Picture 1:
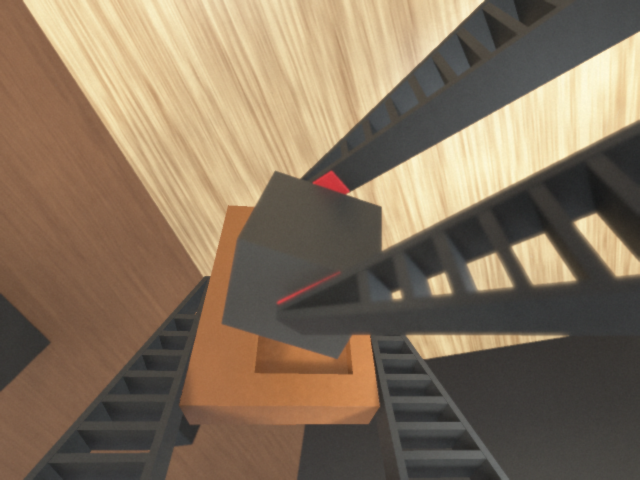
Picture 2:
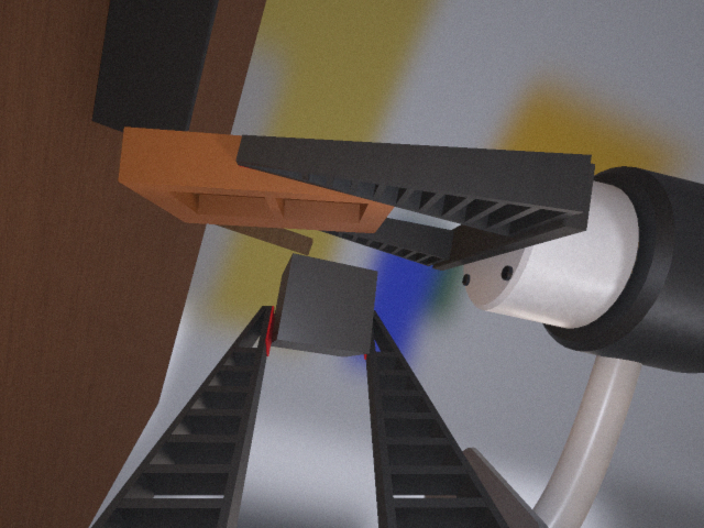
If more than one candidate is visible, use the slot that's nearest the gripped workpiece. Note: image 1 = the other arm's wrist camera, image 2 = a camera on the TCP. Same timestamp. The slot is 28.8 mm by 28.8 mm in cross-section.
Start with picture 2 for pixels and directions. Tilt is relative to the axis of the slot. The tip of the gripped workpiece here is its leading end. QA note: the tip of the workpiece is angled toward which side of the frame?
Right

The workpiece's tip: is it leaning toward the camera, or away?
away

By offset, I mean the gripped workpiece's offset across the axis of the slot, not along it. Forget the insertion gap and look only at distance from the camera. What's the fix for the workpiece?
Move it toward the camera.

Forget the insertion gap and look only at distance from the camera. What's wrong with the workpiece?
Too far from the camera.

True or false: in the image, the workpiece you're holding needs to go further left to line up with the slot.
True
